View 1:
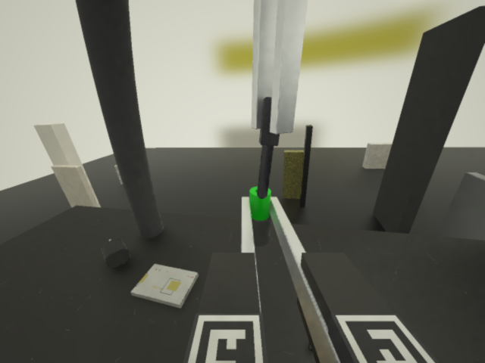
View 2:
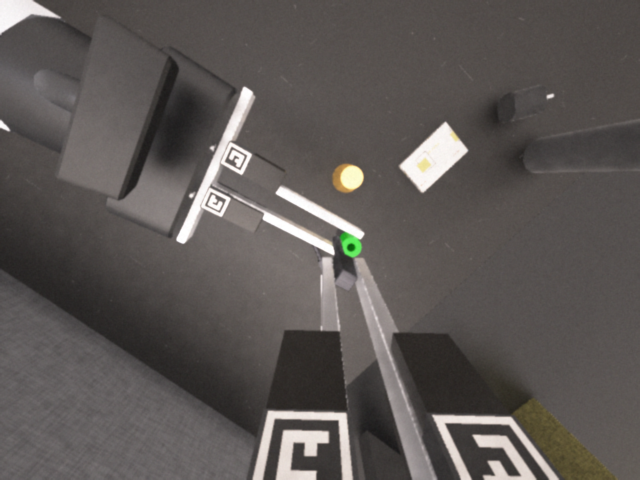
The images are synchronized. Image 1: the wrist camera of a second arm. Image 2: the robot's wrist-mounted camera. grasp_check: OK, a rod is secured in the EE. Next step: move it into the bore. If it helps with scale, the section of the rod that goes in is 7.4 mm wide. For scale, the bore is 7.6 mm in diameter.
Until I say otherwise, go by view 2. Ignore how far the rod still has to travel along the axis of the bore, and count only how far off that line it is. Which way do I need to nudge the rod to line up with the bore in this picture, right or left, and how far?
Right, 9.9 mm
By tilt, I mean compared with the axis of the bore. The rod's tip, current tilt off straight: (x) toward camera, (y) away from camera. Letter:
x
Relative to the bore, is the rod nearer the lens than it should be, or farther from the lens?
Nearer
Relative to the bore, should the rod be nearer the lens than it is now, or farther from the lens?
Farther
